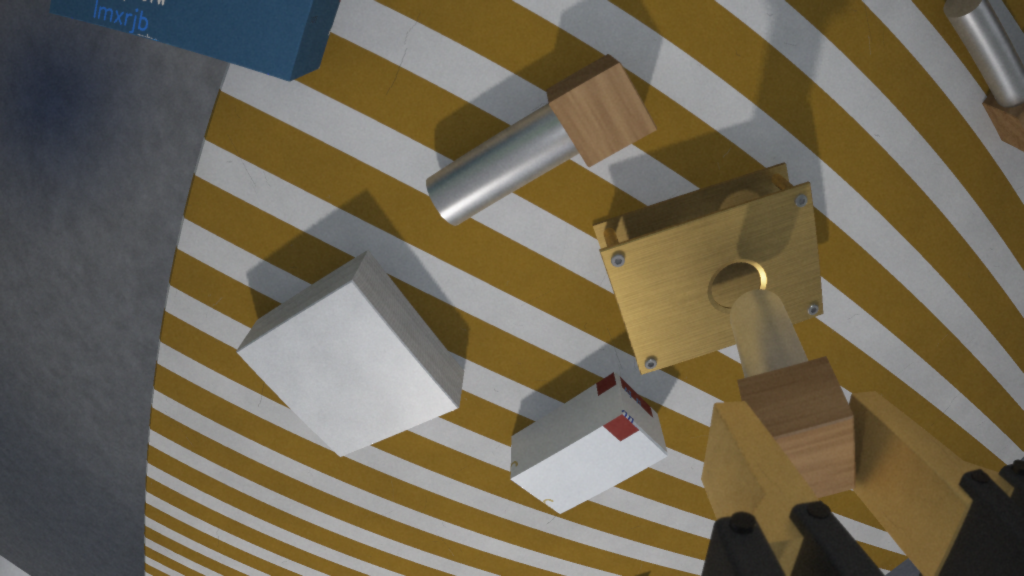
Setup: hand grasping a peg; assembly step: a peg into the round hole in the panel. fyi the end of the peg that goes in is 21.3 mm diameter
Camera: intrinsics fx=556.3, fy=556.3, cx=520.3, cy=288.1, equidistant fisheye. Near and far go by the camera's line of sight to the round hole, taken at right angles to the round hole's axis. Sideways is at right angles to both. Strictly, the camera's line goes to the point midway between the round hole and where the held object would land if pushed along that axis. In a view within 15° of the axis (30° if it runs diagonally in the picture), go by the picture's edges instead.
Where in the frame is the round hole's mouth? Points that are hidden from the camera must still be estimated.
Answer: [737, 287]
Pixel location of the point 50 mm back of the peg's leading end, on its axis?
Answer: [784, 394]
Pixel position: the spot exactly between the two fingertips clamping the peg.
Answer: [793, 436]
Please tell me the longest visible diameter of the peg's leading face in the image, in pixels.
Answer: 56 px
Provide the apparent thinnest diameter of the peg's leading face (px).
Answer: 48 px
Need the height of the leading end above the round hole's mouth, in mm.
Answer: 20.4 mm
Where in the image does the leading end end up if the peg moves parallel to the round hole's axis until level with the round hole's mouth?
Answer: [740, 287]
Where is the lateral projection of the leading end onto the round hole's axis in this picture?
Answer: [754, 314]
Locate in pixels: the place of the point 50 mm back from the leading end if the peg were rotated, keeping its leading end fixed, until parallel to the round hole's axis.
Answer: [809, 403]
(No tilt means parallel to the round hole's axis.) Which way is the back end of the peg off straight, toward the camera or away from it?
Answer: Toward the camera, by 10.0°.
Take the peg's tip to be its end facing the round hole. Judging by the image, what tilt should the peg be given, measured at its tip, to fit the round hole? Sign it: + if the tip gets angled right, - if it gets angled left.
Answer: -5.9°
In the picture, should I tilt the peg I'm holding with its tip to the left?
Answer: Yes
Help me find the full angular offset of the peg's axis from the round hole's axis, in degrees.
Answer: 11.6 degrees
